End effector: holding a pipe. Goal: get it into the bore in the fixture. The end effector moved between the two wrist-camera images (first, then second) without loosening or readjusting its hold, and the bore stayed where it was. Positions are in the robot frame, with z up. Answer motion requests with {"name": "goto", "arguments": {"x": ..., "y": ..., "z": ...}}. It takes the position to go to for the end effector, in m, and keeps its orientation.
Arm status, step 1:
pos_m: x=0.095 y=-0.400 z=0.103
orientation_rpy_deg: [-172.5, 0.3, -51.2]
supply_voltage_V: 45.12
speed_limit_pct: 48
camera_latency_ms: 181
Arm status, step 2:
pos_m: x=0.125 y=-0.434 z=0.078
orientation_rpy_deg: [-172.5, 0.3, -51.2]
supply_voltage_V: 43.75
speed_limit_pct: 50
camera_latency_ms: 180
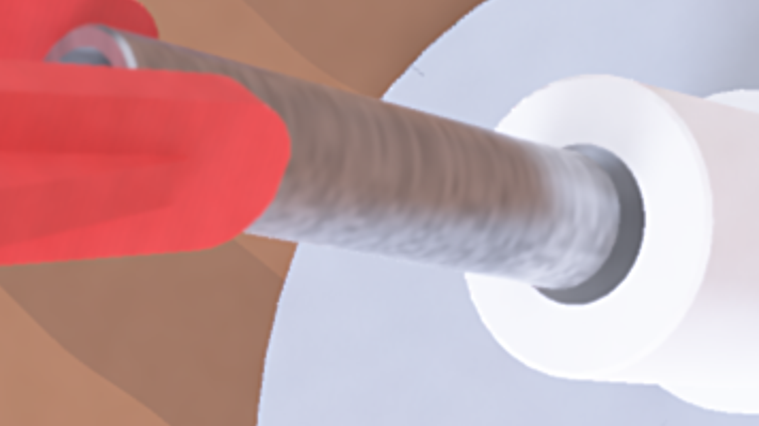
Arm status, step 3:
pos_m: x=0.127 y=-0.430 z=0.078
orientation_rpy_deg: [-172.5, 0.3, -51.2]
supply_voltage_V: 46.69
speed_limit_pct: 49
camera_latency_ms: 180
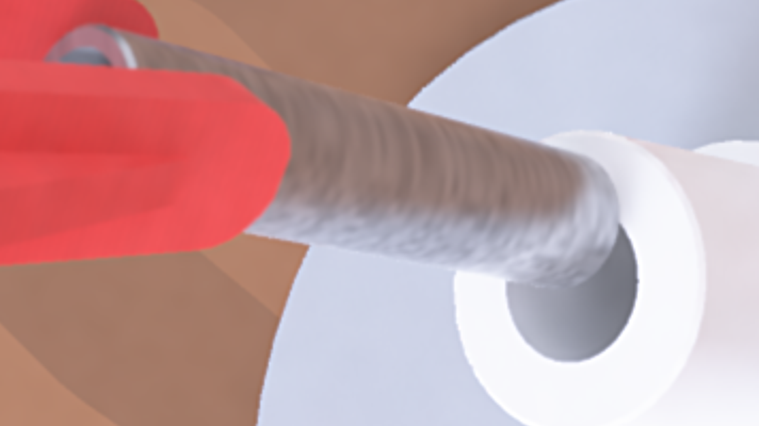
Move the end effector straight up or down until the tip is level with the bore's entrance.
{"name": "goto", "arguments": {"x": 0.127, "y": -0.430, "z": 0.077}}
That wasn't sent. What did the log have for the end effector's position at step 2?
x=0.125 y=-0.434 z=0.078
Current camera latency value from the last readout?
180 ms
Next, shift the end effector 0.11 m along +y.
{"name": "goto", "arguments": {"x": 0.127, "y": -0.320, "z": 0.078}}
